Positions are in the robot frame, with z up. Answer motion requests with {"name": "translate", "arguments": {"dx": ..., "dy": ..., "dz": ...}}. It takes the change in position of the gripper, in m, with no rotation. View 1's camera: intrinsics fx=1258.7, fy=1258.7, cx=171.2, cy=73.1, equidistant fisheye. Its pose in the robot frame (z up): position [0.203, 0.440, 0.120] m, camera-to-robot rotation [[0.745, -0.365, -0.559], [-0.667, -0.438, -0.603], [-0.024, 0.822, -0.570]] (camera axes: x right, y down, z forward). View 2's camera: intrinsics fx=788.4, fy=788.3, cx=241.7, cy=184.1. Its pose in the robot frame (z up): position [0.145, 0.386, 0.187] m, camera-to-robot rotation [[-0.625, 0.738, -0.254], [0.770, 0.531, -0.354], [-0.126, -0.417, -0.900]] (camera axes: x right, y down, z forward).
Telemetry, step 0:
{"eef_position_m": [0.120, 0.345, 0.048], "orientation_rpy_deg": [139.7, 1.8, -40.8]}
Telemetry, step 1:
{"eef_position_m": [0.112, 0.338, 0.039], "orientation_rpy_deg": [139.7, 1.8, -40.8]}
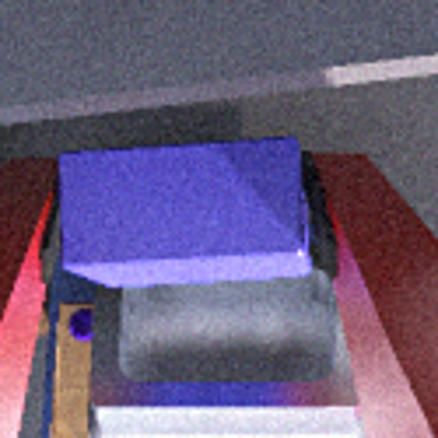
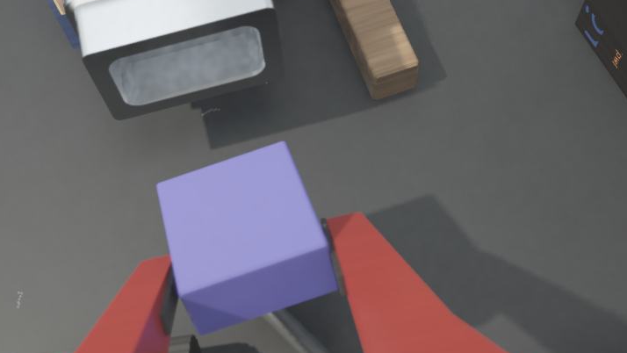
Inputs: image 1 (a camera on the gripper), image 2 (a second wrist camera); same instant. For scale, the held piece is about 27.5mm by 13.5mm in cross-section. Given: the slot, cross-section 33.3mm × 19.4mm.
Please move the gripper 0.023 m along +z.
{"name": "translate", "arguments": {"dx": 0.000, "dy": 0.000, "dz": 0.023}}
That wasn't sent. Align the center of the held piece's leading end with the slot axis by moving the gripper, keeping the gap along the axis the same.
{"name": "translate", "arguments": {"dx": 0.002, "dy": -0.002, "dz": 0.001}}
